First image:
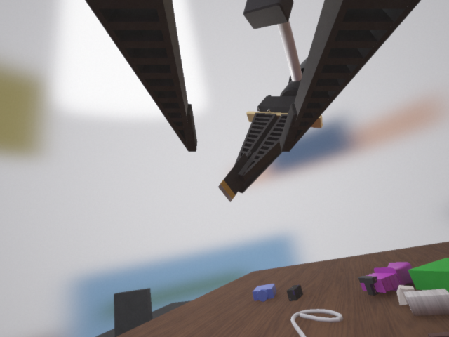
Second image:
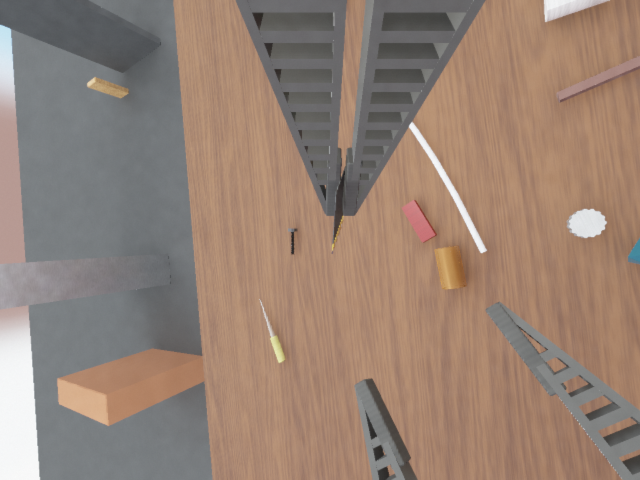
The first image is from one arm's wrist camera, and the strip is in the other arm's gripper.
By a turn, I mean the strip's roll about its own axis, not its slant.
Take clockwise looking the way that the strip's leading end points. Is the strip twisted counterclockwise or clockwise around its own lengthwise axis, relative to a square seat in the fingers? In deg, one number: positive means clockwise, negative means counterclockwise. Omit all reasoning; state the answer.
+17
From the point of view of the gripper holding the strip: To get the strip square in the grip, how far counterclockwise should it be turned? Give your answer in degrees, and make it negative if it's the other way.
+17
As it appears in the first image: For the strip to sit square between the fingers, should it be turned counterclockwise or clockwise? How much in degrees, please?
clockwise, 17 degrees
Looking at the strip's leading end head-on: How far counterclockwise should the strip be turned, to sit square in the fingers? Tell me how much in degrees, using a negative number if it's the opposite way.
-17
